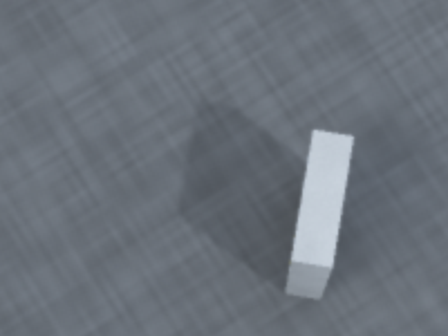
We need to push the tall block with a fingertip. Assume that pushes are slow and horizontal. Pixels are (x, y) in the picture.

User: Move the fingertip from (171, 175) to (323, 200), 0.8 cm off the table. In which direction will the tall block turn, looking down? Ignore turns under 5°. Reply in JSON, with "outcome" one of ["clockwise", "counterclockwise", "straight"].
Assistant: {"outcome": "clockwise"}
